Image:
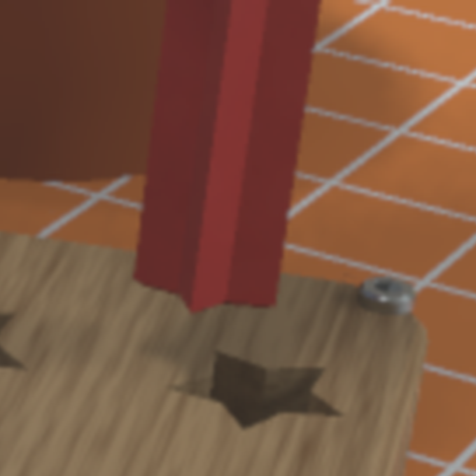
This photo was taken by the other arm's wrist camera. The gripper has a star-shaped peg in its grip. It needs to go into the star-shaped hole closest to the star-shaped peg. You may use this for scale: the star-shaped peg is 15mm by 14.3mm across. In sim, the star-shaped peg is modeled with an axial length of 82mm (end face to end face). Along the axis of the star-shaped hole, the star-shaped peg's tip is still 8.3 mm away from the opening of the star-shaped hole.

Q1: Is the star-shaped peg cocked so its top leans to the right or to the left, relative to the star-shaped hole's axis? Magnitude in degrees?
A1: 0°
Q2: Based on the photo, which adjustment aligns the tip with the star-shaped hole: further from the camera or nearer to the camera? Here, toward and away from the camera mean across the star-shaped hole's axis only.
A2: nearer
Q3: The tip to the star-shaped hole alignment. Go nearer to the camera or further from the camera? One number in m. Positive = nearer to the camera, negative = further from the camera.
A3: 0.0048
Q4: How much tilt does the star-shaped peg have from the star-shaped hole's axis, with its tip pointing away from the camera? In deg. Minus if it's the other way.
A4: 0
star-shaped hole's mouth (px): [258, 390]
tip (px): [208, 289]
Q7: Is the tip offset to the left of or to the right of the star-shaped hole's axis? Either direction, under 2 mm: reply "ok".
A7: left
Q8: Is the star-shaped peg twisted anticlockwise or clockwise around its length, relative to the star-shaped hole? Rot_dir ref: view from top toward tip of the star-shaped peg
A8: clockwise
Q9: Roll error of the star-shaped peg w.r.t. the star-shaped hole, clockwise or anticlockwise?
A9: clockwise
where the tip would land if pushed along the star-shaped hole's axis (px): [198, 363]
